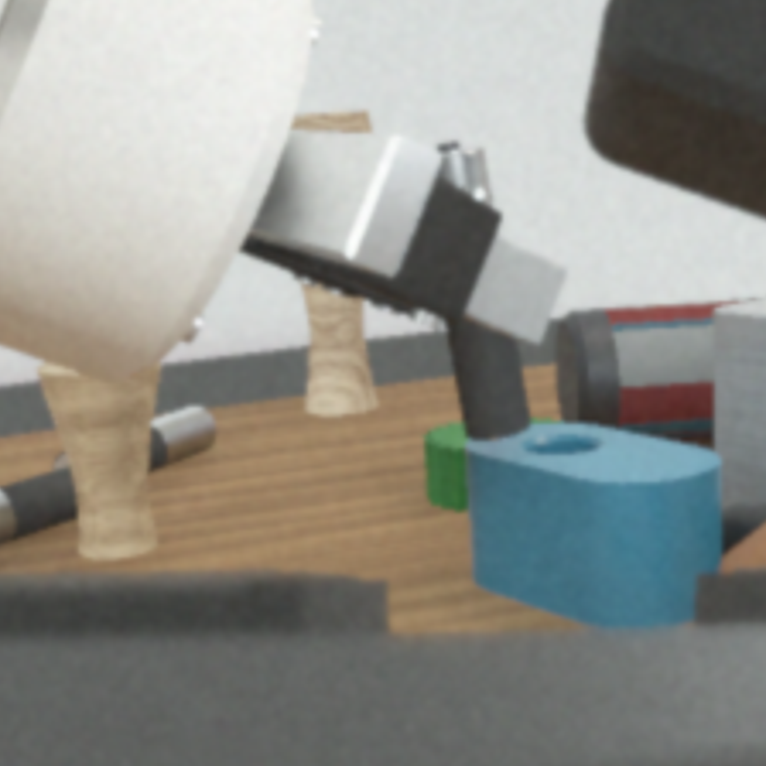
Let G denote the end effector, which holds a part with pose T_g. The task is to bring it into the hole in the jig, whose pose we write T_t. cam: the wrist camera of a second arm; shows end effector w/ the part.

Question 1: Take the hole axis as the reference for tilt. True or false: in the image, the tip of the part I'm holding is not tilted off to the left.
True
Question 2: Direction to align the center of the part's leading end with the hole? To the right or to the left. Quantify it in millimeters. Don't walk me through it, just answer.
9.7 mm right
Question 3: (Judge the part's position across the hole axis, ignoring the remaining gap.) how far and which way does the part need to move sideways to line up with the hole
9.7 mm right
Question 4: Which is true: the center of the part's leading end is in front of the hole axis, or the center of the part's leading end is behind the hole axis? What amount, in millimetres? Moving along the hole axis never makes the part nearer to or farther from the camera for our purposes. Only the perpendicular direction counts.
Can't tell exactly from this view: probably between 6.0 mm in front and 4.0 mm behind. I'd look again from closer, or from another side.
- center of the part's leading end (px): (498, 431)
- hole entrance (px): (561, 444)
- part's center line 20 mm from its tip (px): (476, 306)
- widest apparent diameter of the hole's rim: 75 px
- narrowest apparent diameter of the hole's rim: 17 px
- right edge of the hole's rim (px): (599, 443)
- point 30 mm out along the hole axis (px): (554, 253)
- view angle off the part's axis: 75°
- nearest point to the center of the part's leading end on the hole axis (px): (561, 427)
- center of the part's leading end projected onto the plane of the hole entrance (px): (499, 449)
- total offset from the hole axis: 9.8 mm
